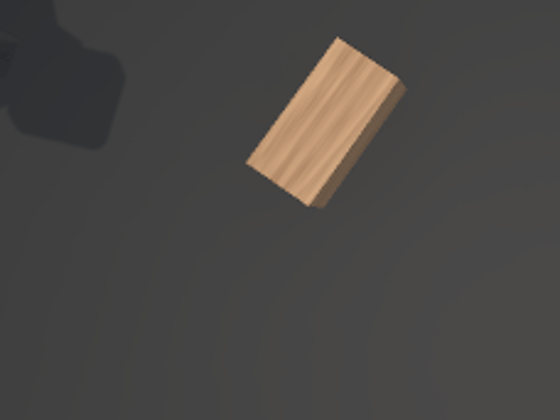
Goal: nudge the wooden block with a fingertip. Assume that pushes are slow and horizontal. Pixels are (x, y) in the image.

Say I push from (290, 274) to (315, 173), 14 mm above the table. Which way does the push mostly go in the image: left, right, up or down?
up

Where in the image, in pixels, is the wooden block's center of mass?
(330, 124)

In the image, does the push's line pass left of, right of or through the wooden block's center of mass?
Through it

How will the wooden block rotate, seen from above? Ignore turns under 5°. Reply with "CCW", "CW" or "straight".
straight
